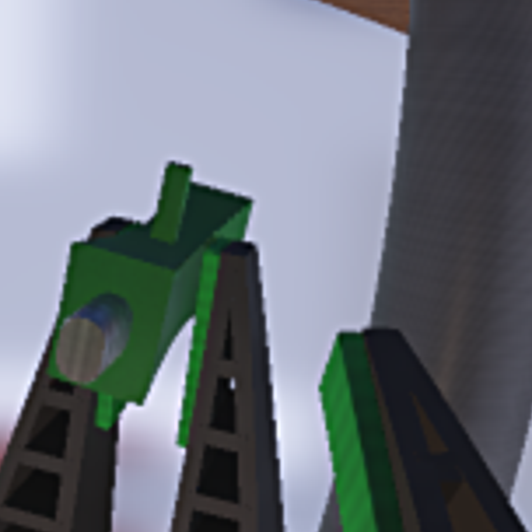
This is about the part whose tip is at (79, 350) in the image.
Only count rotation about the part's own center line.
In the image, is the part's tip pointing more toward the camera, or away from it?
Toward
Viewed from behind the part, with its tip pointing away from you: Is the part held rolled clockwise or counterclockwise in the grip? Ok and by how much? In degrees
Counterclockwise, 5.5 deg
